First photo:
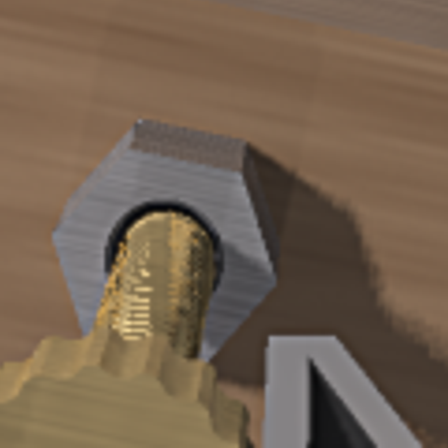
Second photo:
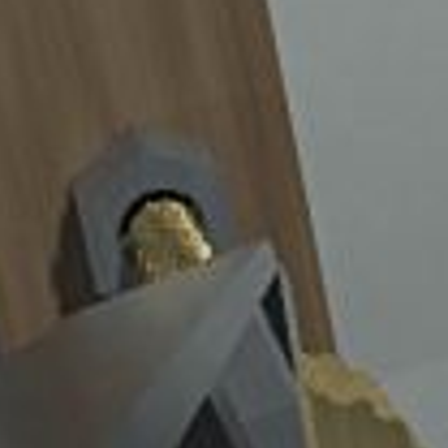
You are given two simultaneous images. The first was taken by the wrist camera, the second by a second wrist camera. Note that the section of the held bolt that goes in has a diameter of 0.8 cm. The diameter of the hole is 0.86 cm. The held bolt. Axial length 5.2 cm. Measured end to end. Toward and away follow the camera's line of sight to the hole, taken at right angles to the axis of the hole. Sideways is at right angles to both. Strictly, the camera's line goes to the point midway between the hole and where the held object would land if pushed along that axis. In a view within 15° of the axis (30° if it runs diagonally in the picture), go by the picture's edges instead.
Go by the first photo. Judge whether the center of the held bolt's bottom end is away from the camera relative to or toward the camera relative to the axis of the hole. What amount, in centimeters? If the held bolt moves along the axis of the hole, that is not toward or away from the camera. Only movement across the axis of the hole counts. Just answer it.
0.0 cm
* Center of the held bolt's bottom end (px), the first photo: (167, 260)
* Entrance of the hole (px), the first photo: (164, 259)
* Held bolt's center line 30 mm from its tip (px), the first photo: (131, 395)
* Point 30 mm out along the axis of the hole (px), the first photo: (128, 396)
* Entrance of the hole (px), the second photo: (161, 231)
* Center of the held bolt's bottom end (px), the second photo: (162, 234)
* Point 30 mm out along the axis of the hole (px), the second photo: (223, 365)
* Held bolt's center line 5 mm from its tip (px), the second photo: (170, 252)
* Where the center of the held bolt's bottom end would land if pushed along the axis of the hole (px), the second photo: (162, 233)
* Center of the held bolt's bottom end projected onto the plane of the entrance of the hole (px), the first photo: (167, 259)
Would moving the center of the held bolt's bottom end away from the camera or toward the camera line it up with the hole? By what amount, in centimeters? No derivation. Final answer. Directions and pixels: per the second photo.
0.0 cm
